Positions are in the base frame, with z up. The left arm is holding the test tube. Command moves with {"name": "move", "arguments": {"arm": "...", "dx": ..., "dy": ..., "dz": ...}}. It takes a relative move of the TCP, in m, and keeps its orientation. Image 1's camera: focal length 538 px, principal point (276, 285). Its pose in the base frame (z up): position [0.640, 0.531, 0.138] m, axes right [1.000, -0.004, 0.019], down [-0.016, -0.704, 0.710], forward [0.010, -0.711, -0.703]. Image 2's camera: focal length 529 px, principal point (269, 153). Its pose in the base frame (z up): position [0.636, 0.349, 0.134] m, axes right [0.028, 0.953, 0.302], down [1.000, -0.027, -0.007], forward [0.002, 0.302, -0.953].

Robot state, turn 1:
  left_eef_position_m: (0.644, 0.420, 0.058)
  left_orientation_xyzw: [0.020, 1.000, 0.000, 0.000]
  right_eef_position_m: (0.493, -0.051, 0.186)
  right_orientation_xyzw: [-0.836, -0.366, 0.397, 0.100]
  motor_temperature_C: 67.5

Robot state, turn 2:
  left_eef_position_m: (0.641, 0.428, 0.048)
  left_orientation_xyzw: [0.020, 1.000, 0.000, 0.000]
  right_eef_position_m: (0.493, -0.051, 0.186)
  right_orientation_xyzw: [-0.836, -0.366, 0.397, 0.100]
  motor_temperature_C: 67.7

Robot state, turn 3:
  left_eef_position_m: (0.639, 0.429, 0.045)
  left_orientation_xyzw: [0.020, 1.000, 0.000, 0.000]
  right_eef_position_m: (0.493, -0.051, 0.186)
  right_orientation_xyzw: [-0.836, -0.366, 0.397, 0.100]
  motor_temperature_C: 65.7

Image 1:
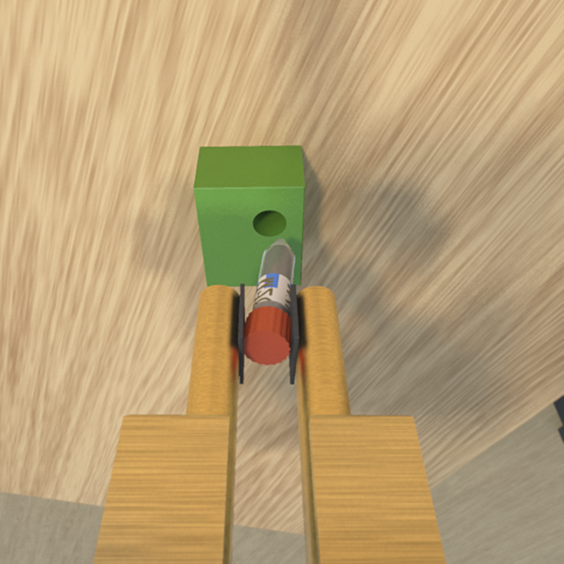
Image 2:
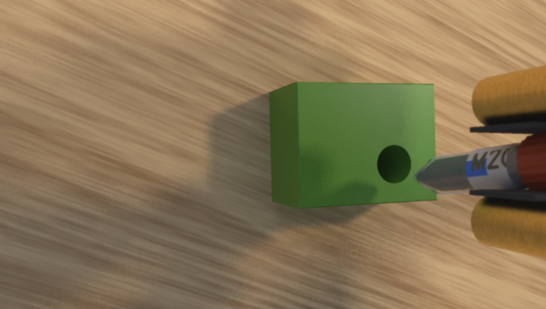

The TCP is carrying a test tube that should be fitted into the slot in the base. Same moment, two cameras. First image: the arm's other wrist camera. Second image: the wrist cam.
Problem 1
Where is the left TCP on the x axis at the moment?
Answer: 0.639

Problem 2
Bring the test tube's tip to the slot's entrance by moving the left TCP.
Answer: {"name": "move", "arguments": {"arm": "left", "dx": -0.003, "dy": -0.001, "dz": -0.010}}

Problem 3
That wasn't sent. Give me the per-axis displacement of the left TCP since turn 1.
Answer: (-0.005, 0.009, -0.013)
